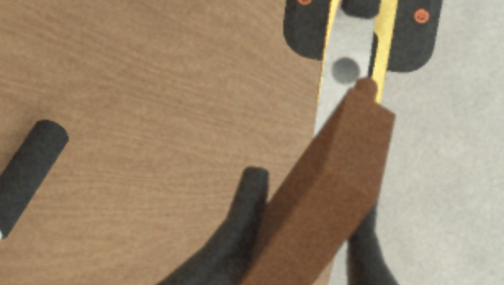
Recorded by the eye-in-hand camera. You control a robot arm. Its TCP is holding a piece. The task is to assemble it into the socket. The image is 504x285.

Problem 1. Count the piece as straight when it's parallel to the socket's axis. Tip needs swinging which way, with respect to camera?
Away from the camera.
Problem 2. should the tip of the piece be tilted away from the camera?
yes
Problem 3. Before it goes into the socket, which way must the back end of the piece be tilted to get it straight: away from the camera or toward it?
The back end must be tilted 4° toward the camera.
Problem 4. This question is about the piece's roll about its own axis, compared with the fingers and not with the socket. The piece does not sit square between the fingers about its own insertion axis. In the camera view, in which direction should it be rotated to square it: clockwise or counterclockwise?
Counterclockwise
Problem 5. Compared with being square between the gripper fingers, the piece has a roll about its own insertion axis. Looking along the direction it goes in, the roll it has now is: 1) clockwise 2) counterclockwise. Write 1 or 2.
1
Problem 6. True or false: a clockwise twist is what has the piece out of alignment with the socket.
True
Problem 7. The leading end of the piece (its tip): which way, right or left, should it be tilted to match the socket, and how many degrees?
Left, 3°
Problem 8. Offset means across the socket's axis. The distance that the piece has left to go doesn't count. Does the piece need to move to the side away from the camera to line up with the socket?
Yes
